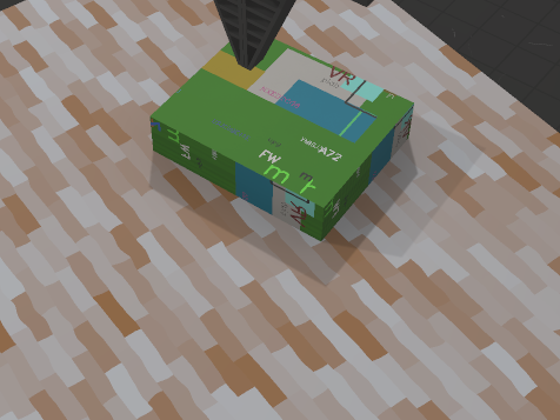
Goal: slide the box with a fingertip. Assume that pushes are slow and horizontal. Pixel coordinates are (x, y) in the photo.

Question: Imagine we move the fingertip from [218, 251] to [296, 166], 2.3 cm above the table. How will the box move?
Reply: It slides, and turns counterclockwise by about 10° (seen from above).
